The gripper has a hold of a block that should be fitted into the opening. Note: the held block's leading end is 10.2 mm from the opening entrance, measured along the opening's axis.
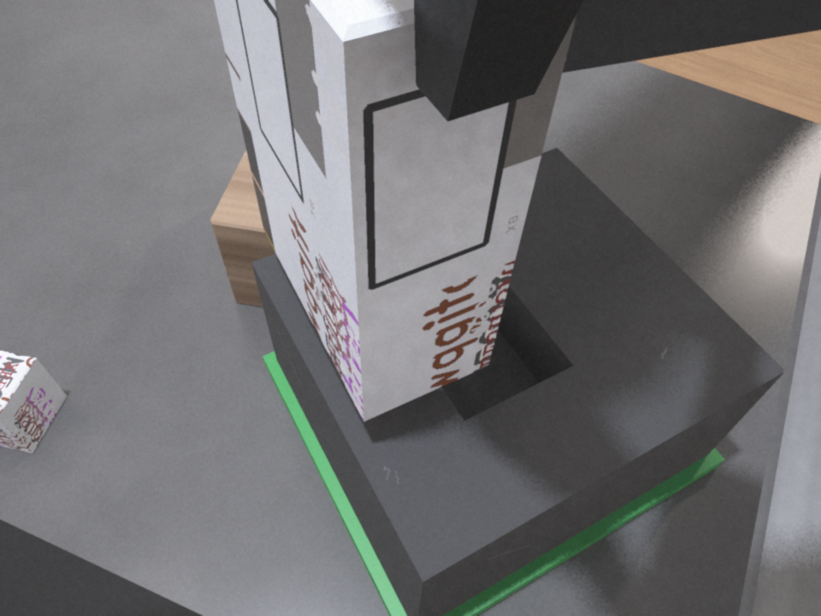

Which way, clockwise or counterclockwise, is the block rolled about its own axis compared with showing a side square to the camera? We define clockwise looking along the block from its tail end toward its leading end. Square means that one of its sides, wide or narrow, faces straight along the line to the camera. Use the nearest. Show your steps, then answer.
Across its leading end, its midline runs from (313, 316) to (420, 274)
Square to the camera, that would run from (308, 297) to (427, 293)
So it's rolled about 24° counterclockwise
=> counterclockwise

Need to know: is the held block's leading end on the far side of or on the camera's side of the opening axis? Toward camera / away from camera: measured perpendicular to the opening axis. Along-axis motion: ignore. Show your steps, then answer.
Leading end at (368, 295), opening at (453, 301)
Gap along the axis ≈ 10.2 mm
Pushed straight in, it lands at (369, 322)
Its miss has a component of 24.3 px towards the camera
Scale that way ≈ 3.45 px/mm
Offset = 24.3 / 3.45 = 7.0 mm
=> camera's side

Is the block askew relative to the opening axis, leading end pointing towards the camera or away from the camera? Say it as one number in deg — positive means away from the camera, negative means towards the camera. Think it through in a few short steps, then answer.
If it were straight, the block would be seen about 38° from end-on
It's seen about 37° from end-on
Its tail end leans 38 - 37 = 1° towards the camera, so its leading end points away from the camera
=> 1

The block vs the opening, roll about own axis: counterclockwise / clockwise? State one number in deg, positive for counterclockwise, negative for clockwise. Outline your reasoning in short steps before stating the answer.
Across its leading end, its midline runs from (313, 316) to (420, 274)
Matched to the opening, that would run from (313, 318) to (420, 273)
So it's rolled about 2° clockwise
=> -2
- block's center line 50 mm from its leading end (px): (362, 104)
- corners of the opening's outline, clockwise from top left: (348, 245), (445, 207), (573, 365), (464, 421)
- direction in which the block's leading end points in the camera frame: [-0.03, 0.58, 0.81]
